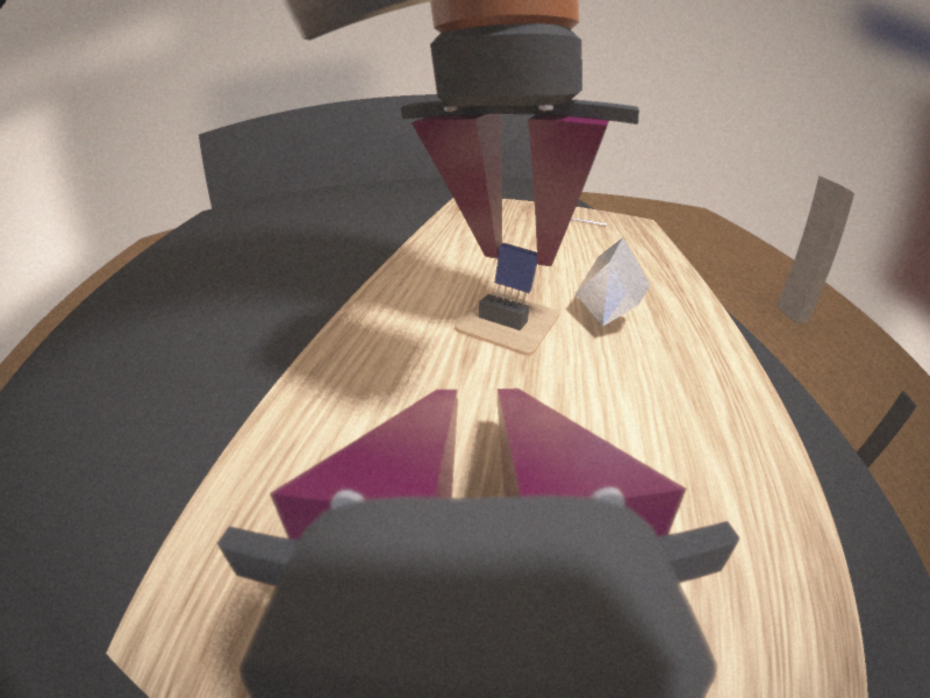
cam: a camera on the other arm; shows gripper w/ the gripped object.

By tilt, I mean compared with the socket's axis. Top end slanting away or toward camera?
toward

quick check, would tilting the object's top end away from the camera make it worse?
no

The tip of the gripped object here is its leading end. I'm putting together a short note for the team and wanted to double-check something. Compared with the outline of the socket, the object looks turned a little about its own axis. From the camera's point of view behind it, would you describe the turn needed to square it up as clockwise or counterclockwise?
Clockwise

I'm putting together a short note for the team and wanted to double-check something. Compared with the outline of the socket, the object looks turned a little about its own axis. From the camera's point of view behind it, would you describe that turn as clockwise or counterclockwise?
Counterclockwise

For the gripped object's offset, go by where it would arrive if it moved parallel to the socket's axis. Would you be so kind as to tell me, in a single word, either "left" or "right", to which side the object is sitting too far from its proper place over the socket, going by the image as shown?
right

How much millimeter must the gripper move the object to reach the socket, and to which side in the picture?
2.8 mm to the left

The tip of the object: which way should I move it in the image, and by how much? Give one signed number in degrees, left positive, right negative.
-5°

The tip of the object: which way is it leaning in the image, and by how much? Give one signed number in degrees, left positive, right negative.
5°

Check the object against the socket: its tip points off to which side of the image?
Left
